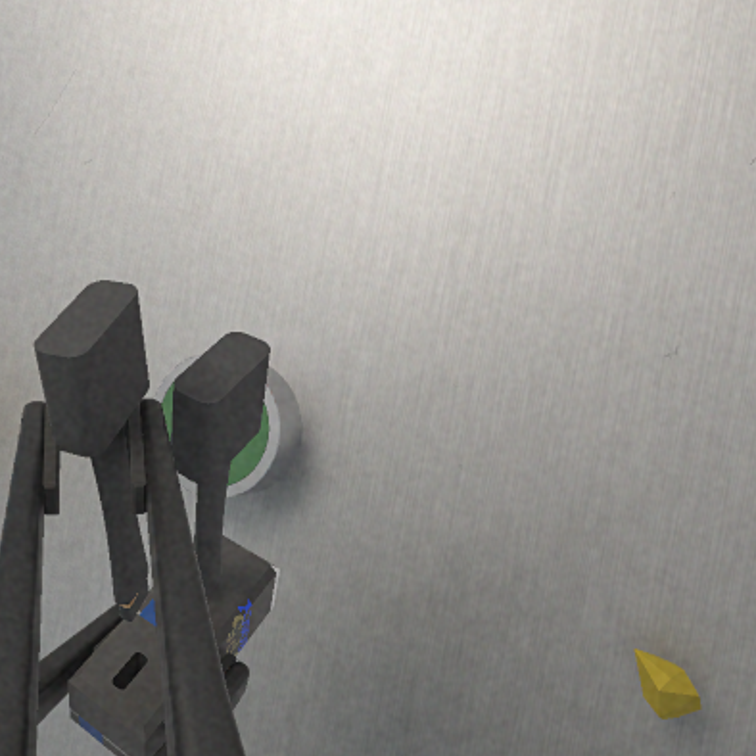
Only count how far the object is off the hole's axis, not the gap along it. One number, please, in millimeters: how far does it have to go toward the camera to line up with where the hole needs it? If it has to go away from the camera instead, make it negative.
+6.0 mm
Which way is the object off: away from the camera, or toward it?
away
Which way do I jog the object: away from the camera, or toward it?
toward
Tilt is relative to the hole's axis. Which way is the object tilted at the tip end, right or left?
Right
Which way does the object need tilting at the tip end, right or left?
Left
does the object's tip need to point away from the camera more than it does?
yes
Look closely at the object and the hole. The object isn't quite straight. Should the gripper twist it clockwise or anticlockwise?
clockwise
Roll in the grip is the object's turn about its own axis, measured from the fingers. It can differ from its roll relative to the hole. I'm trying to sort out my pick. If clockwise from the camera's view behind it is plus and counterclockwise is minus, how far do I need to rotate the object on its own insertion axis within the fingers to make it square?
-29°
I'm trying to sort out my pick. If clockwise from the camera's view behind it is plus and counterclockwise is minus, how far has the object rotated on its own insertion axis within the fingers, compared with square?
29°
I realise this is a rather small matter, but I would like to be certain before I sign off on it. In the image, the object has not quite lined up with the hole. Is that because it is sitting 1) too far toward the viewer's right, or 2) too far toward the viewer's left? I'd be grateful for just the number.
1
